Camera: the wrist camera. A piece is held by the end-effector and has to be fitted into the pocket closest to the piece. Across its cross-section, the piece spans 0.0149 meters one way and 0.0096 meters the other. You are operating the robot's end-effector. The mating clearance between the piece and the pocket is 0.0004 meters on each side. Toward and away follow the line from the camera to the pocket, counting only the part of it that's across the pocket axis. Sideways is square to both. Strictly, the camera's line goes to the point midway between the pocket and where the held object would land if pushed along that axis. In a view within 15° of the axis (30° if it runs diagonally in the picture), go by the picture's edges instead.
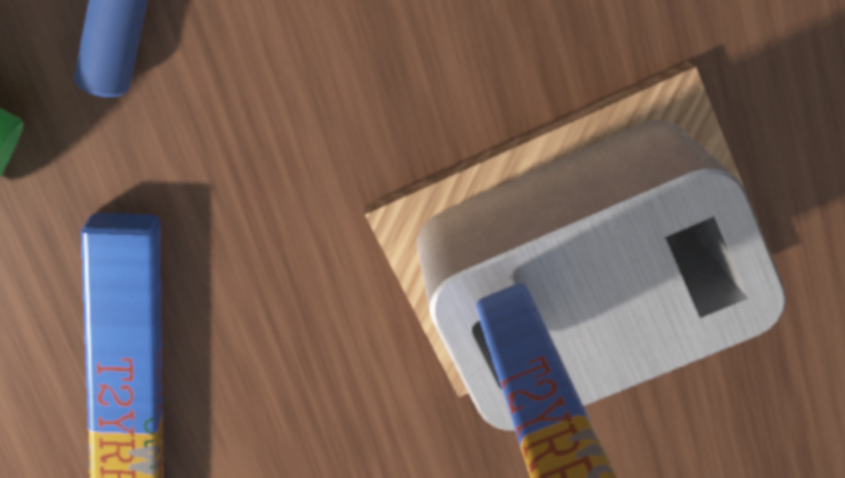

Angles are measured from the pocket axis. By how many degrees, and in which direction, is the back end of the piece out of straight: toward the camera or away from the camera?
5.5°, toward the camera
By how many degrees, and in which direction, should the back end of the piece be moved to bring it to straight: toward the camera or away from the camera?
5.5°, away from the camera
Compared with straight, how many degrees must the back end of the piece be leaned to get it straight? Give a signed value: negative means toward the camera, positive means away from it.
+5.5°
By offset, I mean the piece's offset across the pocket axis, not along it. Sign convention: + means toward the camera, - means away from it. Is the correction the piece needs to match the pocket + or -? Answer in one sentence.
The correction is -.
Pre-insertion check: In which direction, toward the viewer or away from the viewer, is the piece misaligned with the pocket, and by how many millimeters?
Toward the viewer, 6.9 mm
